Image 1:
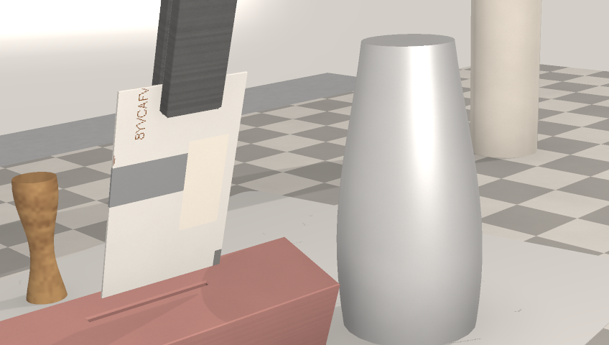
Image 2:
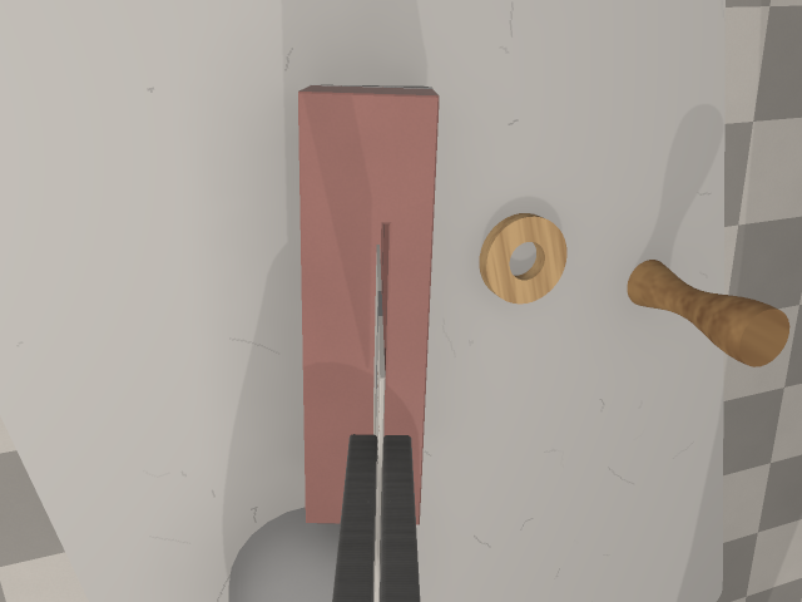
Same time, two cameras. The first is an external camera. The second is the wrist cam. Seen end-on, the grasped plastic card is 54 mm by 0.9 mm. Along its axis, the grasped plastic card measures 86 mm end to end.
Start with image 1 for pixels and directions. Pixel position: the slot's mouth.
[150, 300]
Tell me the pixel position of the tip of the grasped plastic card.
[162, 280]
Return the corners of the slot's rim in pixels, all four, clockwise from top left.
[89, 317], [204, 281], [207, 284], [91, 320]
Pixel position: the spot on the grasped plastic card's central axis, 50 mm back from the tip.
[175, 169]
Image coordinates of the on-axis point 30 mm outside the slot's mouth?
[158, 238]
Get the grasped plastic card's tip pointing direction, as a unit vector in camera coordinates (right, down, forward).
[-0.16, 0.87, 0.47]
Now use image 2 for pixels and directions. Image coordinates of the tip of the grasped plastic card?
[376, 332]
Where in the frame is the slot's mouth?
[384, 310]
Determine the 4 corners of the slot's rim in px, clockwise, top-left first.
[383, 226], [389, 226], [385, 388], [380, 388]
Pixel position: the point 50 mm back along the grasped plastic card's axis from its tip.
[377, 414]
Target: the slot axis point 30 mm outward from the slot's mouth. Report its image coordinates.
[383, 349]
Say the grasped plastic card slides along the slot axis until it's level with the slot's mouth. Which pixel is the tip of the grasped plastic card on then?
[376, 319]
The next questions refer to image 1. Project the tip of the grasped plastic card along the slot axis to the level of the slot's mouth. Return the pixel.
[159, 301]
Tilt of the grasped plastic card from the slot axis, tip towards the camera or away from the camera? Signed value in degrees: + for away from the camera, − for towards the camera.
-1
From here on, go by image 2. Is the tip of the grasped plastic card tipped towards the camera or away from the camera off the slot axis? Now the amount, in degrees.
0°
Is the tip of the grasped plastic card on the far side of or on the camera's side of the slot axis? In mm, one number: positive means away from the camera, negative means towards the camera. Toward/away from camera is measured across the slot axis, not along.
3.0
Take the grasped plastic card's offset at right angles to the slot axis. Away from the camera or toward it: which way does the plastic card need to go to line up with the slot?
toward
